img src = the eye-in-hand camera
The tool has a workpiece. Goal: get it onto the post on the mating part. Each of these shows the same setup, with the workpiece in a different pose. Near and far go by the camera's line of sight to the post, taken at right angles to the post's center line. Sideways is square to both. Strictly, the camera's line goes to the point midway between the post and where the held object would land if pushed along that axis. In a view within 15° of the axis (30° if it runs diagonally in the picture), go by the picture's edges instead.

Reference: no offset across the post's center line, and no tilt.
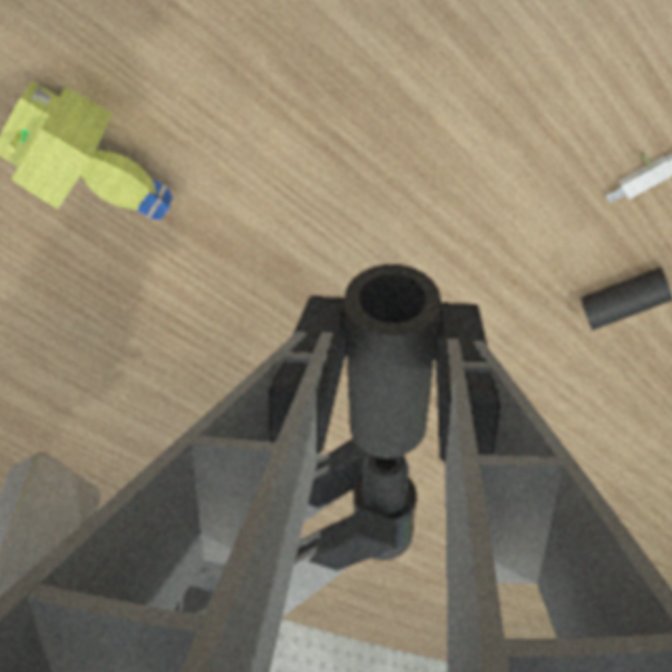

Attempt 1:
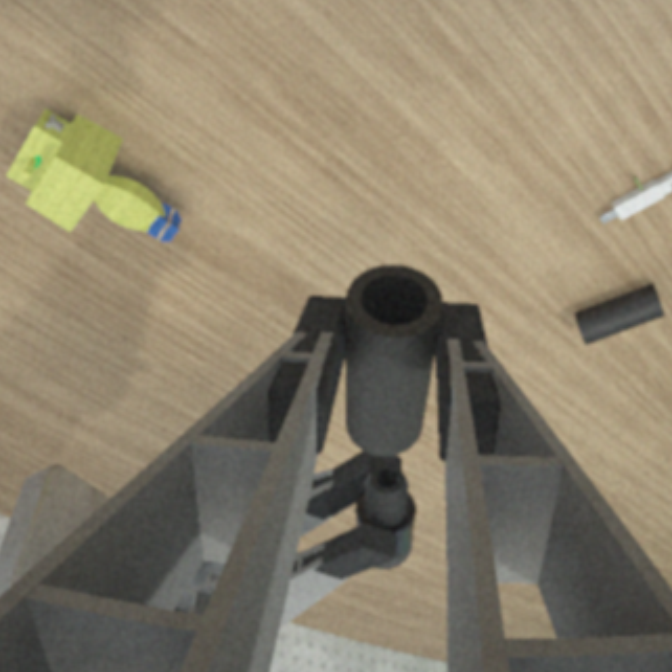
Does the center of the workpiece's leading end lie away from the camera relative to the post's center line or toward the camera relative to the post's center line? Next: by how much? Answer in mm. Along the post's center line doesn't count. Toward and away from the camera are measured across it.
Toward, 1.8 mm
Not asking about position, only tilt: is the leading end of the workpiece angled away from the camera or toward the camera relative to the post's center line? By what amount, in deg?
Away, 1.0 degrees
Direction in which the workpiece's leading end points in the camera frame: [0.01, 0.70, 0.71]

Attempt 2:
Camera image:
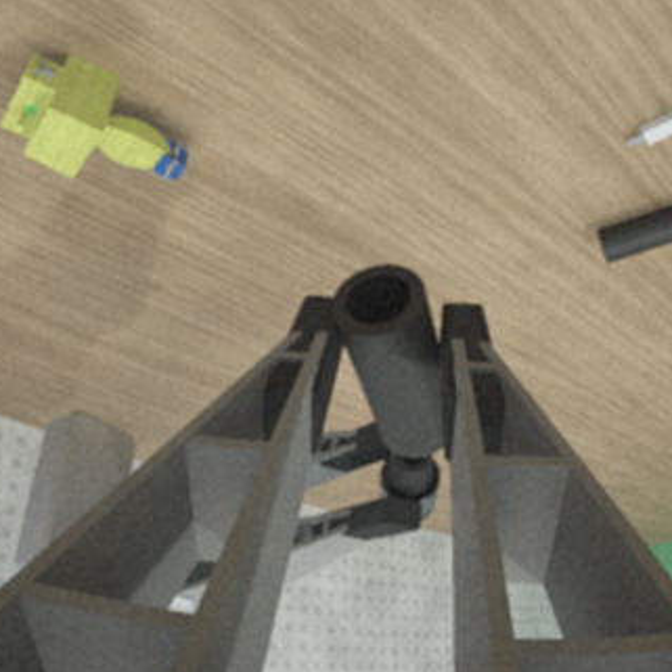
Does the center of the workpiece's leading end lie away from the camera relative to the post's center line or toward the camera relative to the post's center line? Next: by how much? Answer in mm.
Toward, 1.6 mm
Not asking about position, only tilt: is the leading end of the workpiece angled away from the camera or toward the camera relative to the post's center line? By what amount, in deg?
Toward, 11.2 degrees
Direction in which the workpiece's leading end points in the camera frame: [0.26, 0.71, 0.66]

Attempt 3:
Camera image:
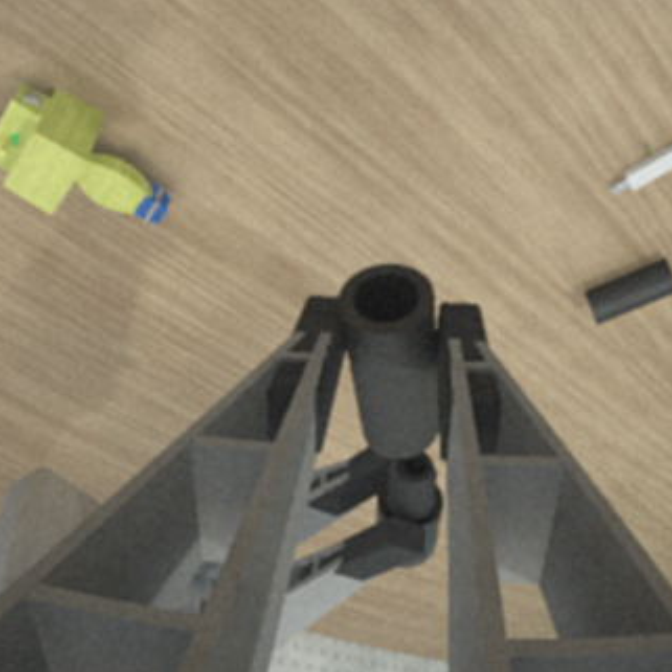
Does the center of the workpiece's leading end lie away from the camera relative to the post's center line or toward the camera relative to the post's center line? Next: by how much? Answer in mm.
Away, 3.3 mm
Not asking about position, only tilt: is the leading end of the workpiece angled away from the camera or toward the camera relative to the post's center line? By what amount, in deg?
Toward, 0.2 degrees
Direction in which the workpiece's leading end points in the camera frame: [0.13, 0.72, 0.68]

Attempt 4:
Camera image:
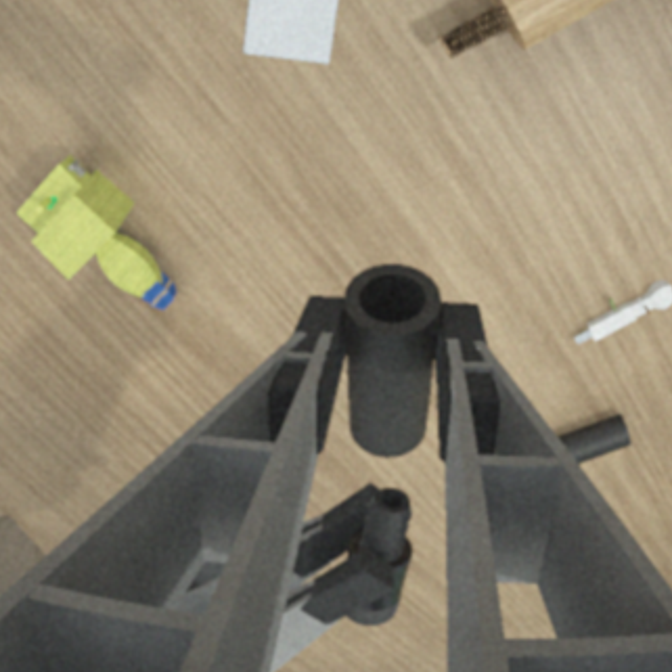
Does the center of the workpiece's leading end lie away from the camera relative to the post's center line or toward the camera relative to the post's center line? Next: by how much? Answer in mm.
Toward, 4.2 mm
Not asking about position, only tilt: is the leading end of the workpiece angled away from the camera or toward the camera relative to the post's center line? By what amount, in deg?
Away, 19.1 degrees
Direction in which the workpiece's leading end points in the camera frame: [0.04, 0.71, 0.70]

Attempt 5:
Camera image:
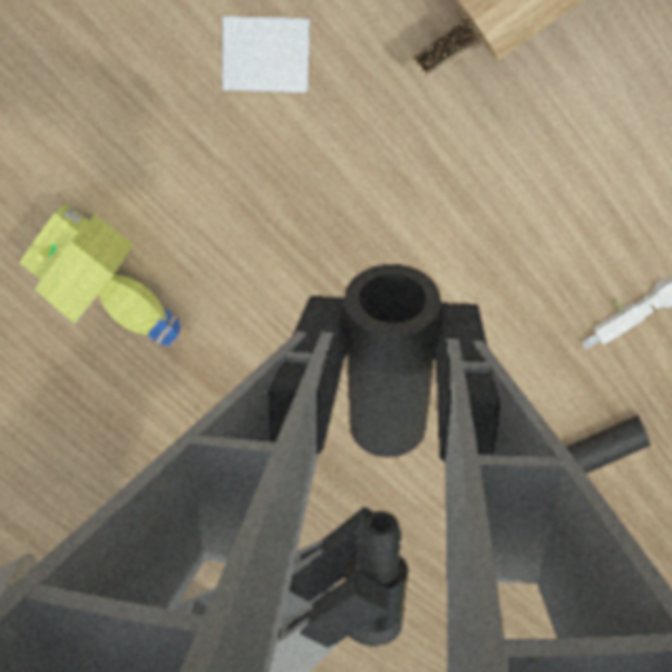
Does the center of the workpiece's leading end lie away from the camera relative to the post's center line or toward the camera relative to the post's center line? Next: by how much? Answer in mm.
Toward, 1.5 mm
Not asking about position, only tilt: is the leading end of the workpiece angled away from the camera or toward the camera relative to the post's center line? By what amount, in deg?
Away, 19.1 degrees
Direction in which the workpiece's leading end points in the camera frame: [0.04, 0.71, 0.70]

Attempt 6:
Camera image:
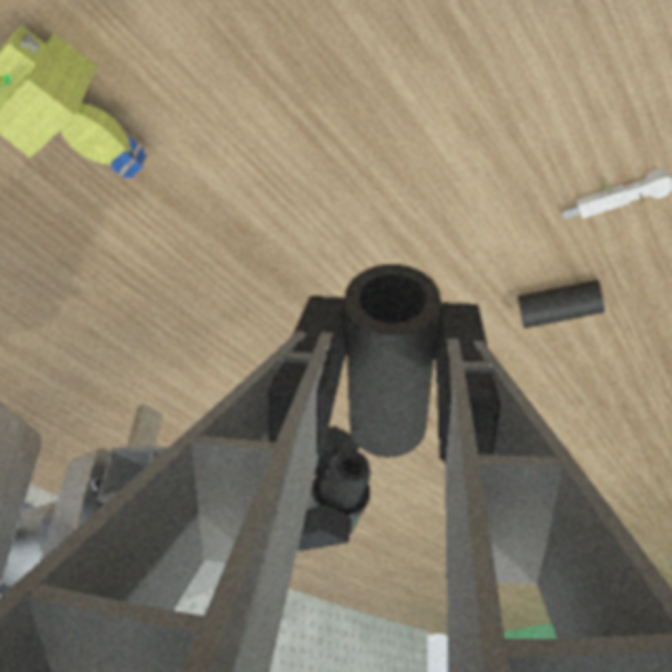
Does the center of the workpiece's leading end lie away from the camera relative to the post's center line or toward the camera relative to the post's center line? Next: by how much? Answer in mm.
Toward, 1.6 mm
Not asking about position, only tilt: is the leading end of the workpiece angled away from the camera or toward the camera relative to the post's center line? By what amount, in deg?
Toward, 1.4 degrees
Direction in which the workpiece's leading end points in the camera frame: [0.04, 0.71, 0.70]
